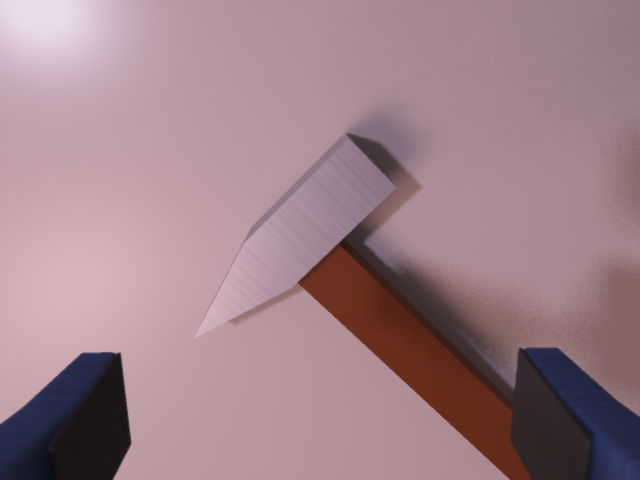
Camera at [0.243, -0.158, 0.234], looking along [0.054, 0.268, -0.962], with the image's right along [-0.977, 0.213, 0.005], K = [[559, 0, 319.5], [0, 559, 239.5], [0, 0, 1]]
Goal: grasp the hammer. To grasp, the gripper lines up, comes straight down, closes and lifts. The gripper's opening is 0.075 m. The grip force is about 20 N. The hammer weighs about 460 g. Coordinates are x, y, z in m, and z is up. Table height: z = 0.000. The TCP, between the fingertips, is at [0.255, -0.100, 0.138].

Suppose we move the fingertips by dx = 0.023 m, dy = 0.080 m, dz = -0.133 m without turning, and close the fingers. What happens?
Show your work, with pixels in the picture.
Open fingertips: [225, 399] and [387, 397]
Their height above the table: 0.005 m
Way in: clear.
Between the pads: nothing. They close 0.012 m to the side of it.
Answer: The fingers miss it, and close on air.

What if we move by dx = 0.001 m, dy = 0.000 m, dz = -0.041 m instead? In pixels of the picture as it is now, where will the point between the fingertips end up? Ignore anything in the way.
[316, 312]

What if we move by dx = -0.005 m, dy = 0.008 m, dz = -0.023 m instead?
[348, 367]

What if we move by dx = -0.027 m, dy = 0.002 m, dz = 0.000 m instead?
[462, 379]

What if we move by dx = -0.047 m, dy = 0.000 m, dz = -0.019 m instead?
[524, 309]

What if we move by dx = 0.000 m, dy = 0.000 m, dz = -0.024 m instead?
[319, 341]
